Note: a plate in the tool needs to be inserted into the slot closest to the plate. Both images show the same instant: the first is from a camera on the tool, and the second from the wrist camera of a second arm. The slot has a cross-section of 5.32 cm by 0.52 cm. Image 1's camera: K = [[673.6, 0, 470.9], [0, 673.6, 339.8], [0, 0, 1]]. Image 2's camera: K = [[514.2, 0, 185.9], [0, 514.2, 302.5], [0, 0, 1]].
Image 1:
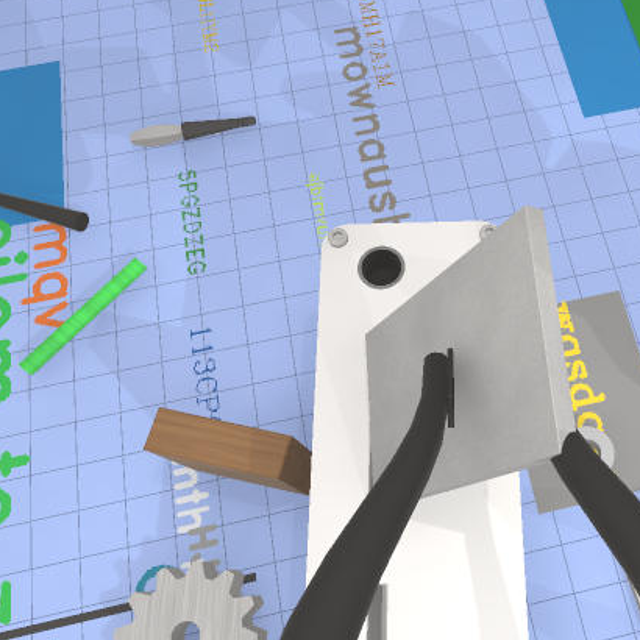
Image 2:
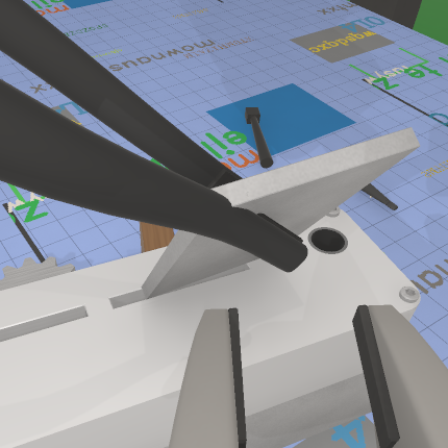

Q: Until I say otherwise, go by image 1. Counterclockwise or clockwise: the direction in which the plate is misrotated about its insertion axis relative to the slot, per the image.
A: counterclockwise

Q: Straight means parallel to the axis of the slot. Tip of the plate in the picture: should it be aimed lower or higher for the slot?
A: higher

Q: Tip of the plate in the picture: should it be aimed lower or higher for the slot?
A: higher

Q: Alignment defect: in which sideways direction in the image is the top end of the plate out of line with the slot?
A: Right

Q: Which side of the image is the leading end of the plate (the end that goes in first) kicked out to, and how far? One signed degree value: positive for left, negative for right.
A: 31°

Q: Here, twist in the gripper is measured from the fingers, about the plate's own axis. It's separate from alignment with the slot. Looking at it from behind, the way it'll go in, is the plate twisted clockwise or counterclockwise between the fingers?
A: counterclockwise

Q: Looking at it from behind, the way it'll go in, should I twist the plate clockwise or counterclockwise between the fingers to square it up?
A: clockwise

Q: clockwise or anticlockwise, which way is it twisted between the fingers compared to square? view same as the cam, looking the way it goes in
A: anticlockwise

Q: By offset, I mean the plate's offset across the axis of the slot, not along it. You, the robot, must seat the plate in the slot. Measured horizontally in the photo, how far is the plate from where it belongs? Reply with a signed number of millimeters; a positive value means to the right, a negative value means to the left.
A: -0.9 mm

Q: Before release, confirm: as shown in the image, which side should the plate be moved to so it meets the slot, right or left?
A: Right

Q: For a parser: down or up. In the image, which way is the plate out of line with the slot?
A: up

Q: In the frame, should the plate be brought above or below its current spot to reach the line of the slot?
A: Below

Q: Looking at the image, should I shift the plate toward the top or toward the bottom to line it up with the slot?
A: Shift it toward the bottom of the image.
